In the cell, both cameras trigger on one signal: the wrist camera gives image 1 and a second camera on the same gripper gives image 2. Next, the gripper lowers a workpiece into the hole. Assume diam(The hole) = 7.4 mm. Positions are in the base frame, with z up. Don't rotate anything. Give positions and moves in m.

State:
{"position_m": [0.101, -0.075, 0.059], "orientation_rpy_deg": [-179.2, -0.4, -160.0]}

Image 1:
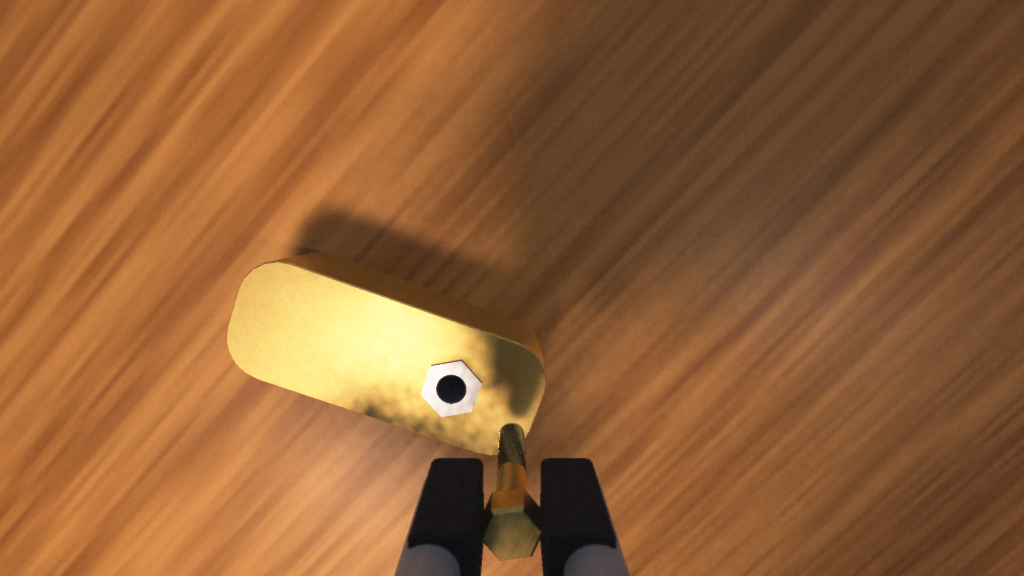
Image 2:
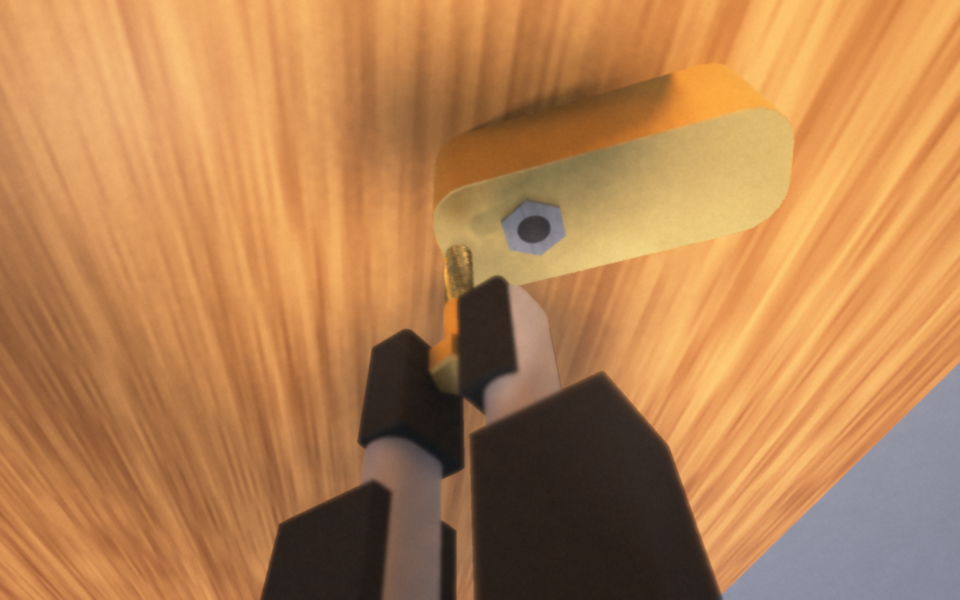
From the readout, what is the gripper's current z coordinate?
0.059 m

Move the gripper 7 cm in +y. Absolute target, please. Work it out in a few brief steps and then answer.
Now at [0.101, -0.075, 0.059]
Move by [0.000, 0.070, 0.000]
x: 0.101 + 0.000 = 0.101
y: -0.075 + 0.070 = -0.005
z: 0.059 + 0.000 = 0.059
Final answer: [0.101, -0.005, 0.059]

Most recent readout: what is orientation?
[-179.2, -0.4, -160.0]
